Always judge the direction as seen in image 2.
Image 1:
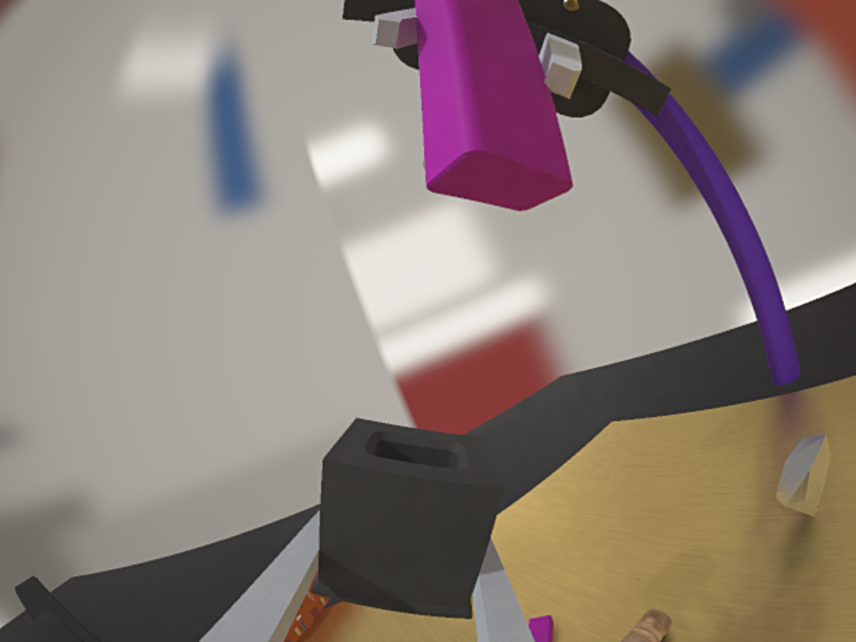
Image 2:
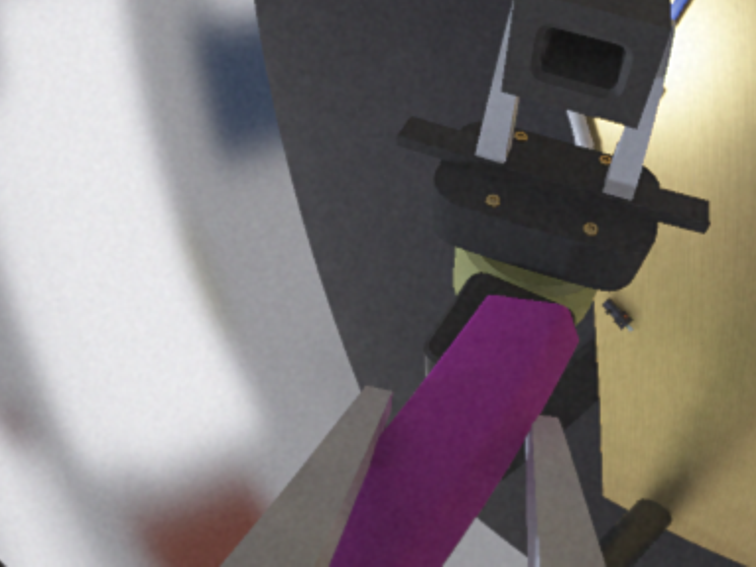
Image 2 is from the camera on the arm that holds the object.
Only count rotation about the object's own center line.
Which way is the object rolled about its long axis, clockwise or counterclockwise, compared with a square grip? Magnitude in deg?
counterclockwise, 28°

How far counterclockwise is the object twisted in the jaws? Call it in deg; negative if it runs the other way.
28

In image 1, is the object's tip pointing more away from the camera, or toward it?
toward
